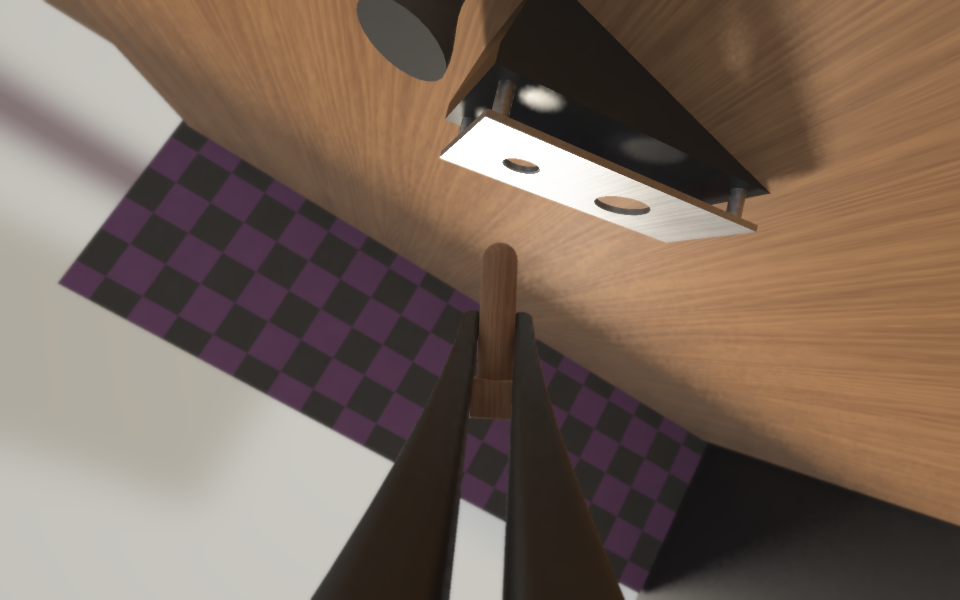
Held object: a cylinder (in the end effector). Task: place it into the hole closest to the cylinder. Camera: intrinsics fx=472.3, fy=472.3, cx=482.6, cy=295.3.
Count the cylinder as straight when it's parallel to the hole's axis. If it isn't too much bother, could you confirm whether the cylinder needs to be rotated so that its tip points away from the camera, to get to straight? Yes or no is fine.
No
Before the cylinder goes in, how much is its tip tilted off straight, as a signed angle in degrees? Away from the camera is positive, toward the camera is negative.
+3°
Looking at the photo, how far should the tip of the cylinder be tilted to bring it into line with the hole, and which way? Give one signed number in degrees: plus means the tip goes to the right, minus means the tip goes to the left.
11°
